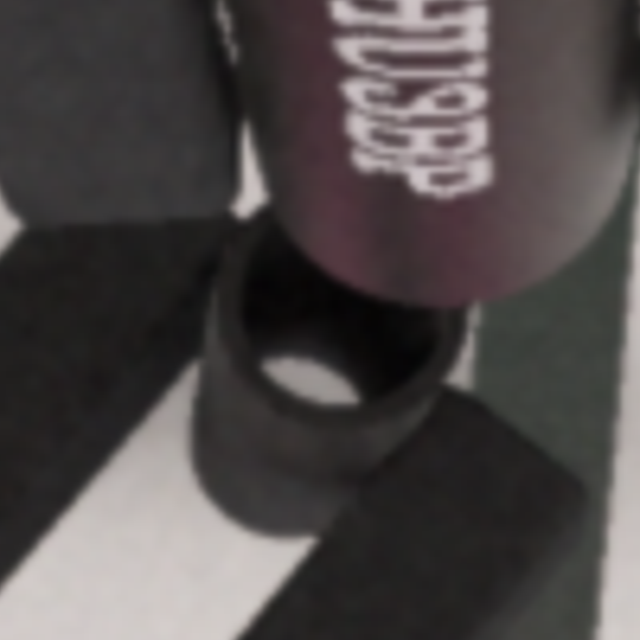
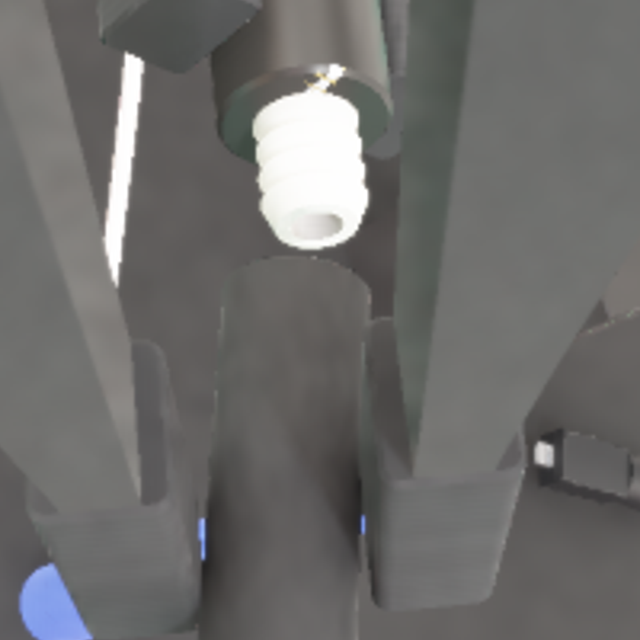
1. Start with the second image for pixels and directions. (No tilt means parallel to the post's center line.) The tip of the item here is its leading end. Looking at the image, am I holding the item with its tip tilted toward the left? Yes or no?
No
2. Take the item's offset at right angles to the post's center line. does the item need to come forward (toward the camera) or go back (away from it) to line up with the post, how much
back, 5.8 mm
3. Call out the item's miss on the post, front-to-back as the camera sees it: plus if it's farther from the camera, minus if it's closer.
-5.8 mm
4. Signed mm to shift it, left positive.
-2.7 mm
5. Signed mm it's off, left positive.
2.7 mm
